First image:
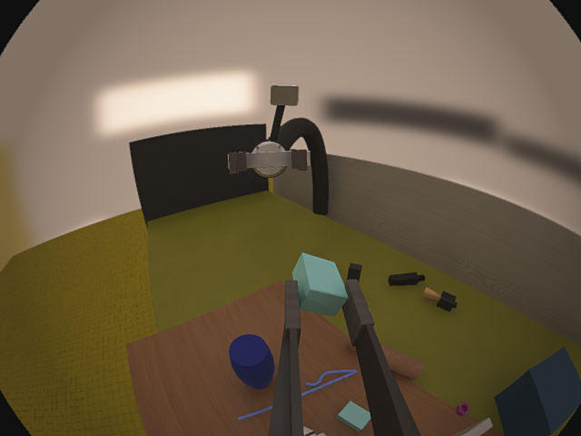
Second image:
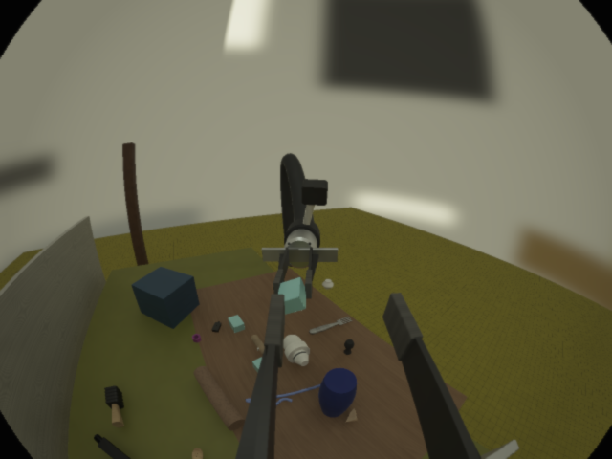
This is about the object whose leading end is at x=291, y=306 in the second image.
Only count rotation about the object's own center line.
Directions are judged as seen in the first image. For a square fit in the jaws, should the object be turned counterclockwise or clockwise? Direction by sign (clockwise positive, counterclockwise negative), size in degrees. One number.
-20
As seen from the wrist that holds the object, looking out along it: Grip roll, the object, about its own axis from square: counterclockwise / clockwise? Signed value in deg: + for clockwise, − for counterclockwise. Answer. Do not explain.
20
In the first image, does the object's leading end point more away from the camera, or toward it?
Away
